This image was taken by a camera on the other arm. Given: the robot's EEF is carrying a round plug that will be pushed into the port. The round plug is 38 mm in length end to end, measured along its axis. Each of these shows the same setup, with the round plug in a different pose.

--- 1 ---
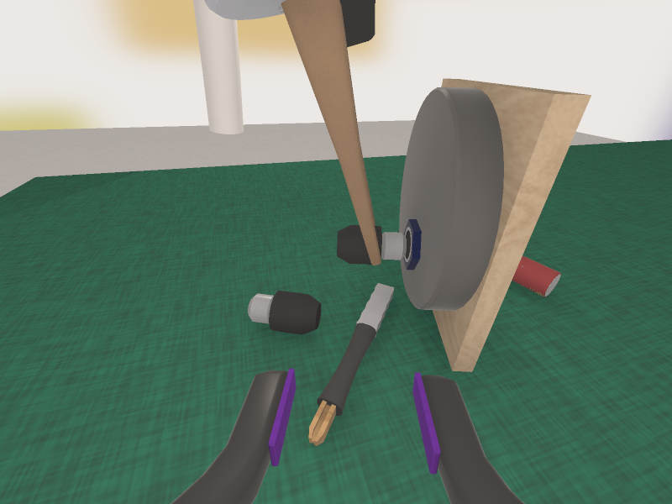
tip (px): [404, 246]
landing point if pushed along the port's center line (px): [406, 246]

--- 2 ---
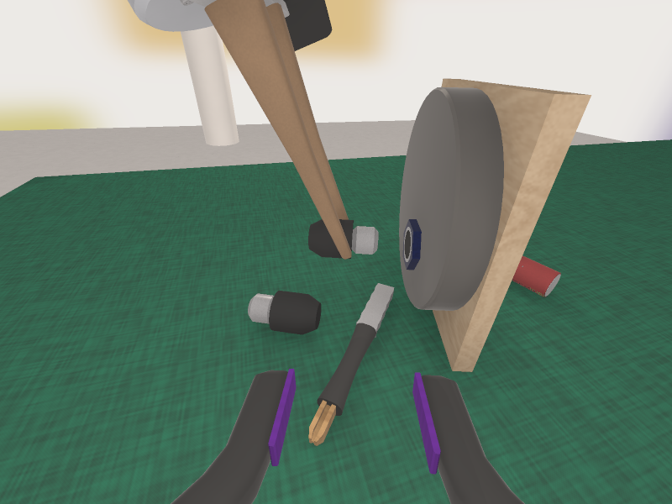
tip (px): [377, 241]
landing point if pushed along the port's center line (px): [407, 242]

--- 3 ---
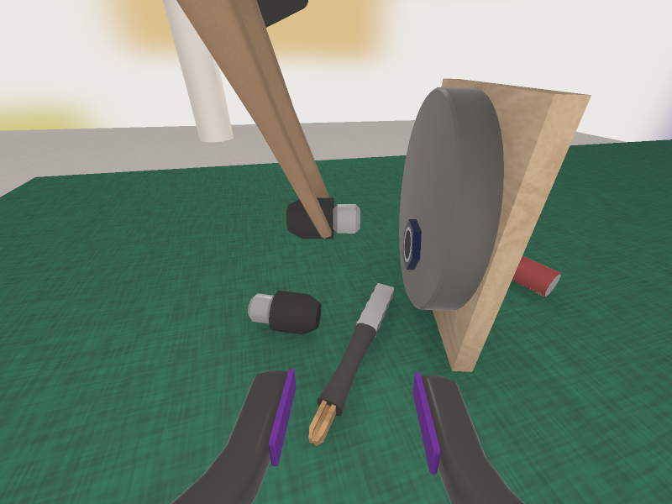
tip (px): [359, 218]
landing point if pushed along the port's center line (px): [411, 220]

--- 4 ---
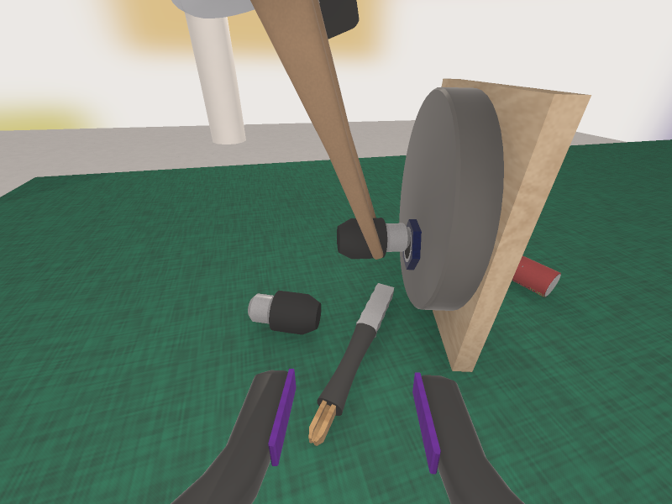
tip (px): [406, 237]
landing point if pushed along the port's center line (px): [408, 237]

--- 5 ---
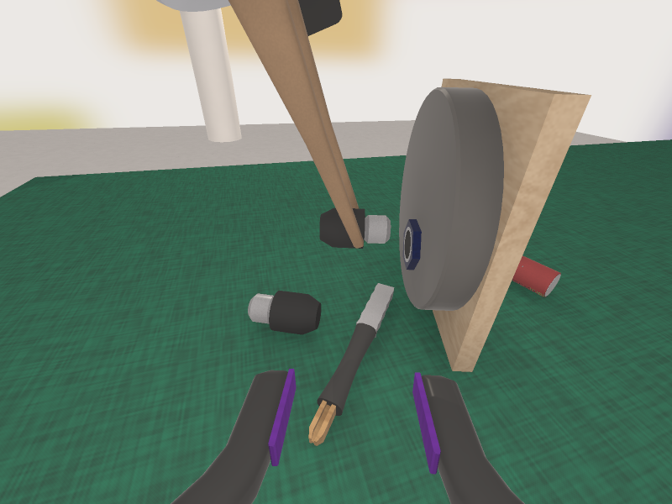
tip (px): [389, 229]
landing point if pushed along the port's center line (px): [408, 230]

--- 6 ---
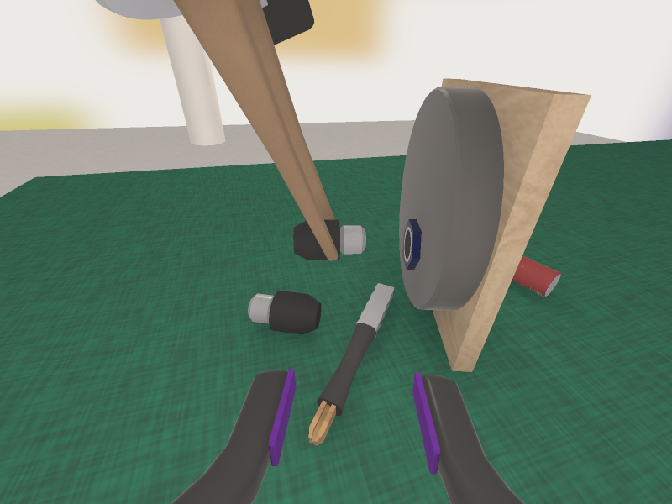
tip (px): [364, 239]
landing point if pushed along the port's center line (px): [409, 241]
